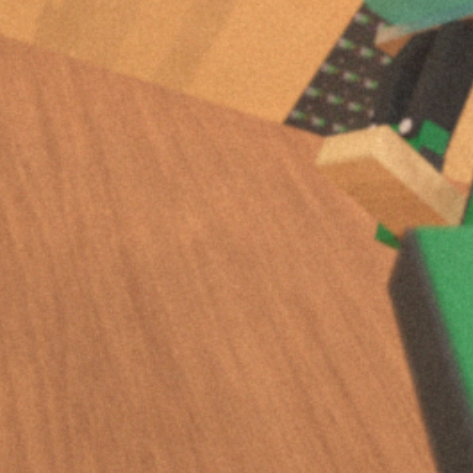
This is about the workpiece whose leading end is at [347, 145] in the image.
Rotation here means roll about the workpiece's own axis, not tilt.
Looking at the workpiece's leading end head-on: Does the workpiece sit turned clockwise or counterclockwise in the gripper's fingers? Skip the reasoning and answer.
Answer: Counterclockwise
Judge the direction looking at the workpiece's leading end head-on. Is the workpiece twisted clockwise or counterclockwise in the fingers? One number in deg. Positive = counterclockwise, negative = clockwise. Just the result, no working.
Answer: +5
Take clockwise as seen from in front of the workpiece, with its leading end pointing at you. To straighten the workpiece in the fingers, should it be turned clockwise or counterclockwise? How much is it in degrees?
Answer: Clockwise, 5°
